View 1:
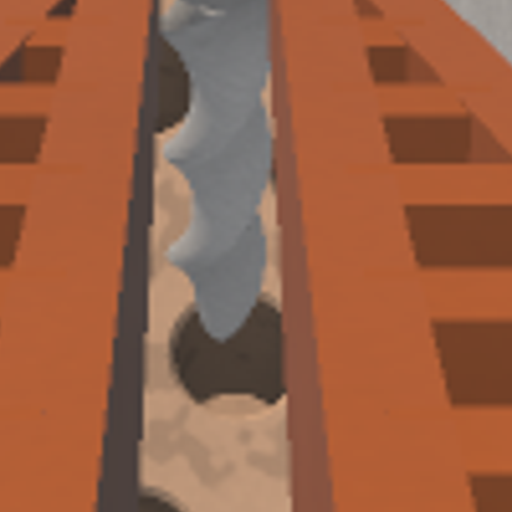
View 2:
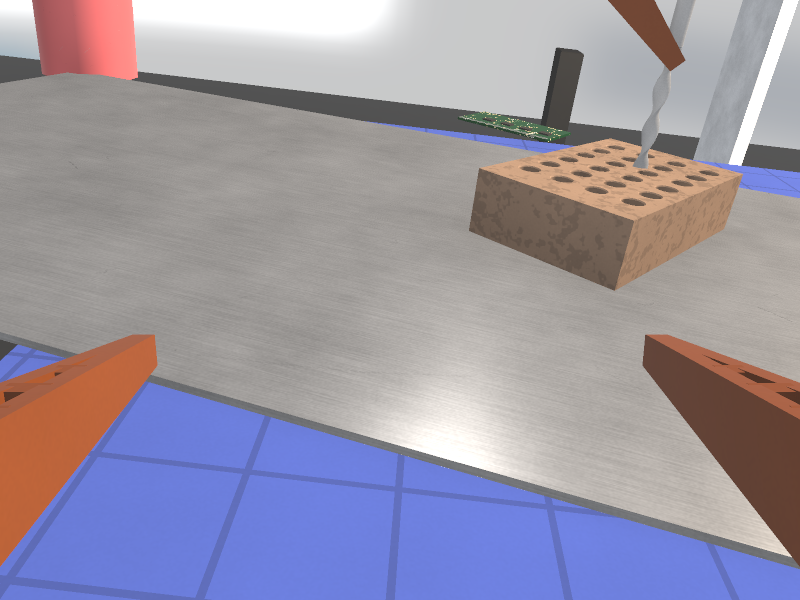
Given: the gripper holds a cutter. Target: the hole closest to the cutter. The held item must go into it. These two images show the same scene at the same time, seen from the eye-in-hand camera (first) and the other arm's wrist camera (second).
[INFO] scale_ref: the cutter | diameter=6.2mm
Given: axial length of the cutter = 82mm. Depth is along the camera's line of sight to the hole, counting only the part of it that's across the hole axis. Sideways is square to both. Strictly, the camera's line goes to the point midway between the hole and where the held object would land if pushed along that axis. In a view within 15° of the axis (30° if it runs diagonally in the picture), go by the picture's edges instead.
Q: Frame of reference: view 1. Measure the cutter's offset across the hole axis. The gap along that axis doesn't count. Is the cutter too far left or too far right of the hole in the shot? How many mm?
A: Left, 1.4 mm

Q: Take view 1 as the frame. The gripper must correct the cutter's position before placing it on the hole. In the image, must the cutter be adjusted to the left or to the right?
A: To the right

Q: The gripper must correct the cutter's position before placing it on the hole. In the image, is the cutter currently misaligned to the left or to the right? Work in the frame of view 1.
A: To the left

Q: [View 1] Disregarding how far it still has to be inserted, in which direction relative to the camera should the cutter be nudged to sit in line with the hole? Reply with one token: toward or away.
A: toward
